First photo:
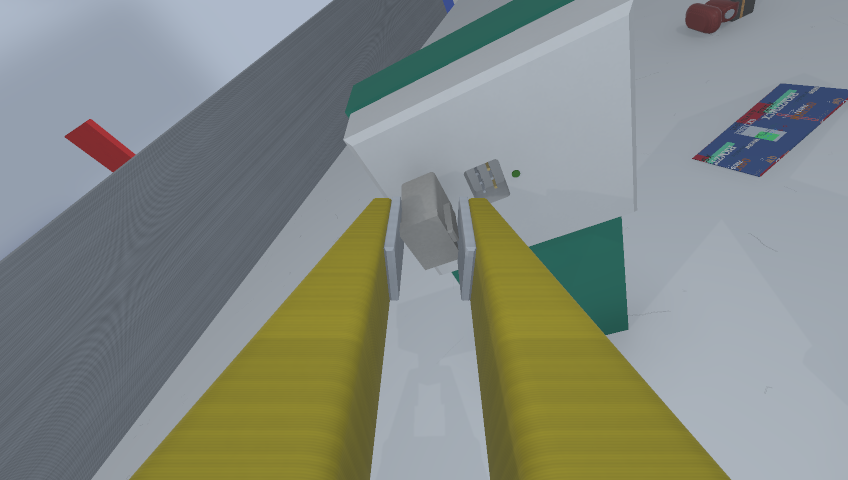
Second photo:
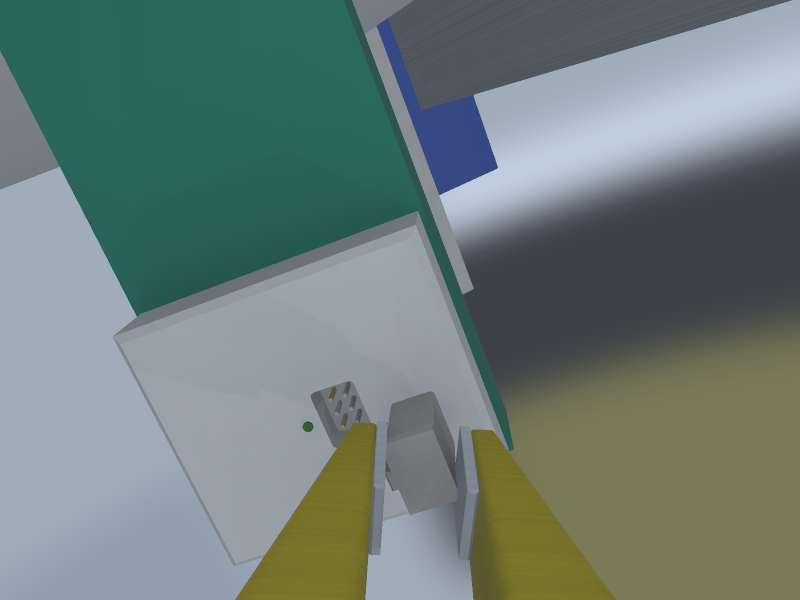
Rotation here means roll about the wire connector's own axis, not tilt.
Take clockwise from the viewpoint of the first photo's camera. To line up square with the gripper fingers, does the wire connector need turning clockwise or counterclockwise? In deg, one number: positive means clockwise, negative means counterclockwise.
25

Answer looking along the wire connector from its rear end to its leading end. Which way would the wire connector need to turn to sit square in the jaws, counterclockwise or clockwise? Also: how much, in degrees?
25° clockwise

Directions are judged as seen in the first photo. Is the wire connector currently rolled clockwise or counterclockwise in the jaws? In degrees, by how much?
25° counterclockwise

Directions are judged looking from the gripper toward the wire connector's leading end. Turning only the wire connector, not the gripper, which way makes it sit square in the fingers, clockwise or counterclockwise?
Clockwise
